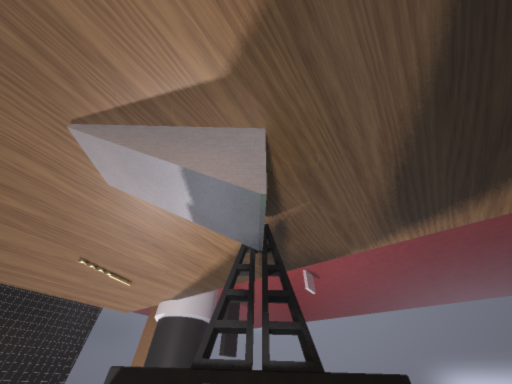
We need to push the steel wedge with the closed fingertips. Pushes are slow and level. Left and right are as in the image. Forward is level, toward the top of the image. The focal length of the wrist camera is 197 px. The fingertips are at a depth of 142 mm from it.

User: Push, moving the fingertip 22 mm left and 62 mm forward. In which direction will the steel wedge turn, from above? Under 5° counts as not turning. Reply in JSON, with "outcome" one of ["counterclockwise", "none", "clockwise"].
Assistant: {"outcome": "counterclockwise"}

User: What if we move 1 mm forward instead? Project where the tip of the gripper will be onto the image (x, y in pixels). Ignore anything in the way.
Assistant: (258, 225)

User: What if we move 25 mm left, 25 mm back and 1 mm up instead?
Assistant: (228, 244)
